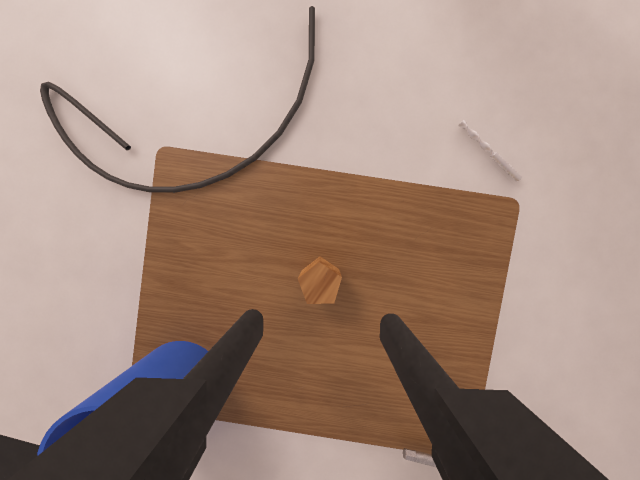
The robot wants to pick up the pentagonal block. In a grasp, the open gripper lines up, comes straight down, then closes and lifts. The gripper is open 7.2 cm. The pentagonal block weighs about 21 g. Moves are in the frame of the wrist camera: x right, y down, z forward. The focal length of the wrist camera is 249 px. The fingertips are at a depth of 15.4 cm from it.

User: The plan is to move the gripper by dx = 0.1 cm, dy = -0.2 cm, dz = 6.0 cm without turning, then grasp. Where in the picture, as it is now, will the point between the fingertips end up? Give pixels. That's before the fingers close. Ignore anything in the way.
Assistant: (322, 300)

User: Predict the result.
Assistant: It's held firmly, and lifts cleanly.

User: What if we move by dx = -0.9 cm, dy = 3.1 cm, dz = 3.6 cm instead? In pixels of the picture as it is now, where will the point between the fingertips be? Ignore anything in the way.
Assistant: (309, 351)

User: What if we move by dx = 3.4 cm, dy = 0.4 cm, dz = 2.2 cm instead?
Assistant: (368, 322)

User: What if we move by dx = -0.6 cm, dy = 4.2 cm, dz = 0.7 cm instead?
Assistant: (312, 389)

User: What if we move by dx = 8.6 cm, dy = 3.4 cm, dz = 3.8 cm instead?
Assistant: (432, 354)

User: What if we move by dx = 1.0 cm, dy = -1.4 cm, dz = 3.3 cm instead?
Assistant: (334, 293)

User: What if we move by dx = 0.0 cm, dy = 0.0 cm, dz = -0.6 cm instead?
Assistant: (321, 331)

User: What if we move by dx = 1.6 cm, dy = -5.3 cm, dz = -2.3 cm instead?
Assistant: (351, 242)
